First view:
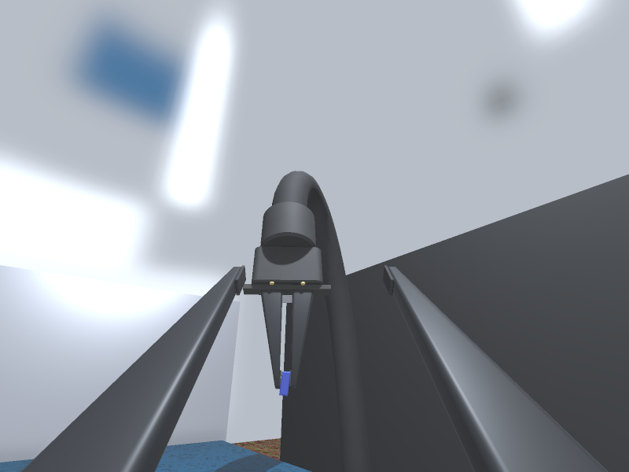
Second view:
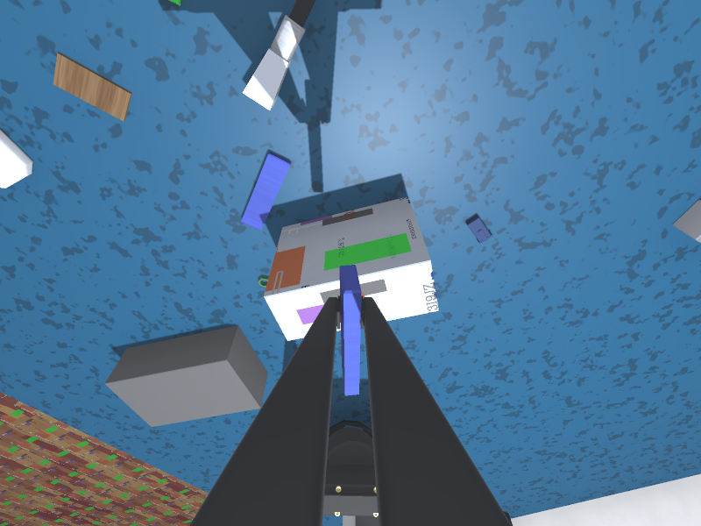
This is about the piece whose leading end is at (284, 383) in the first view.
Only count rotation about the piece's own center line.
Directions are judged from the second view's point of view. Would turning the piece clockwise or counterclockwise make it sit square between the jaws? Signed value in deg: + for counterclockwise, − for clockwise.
-6
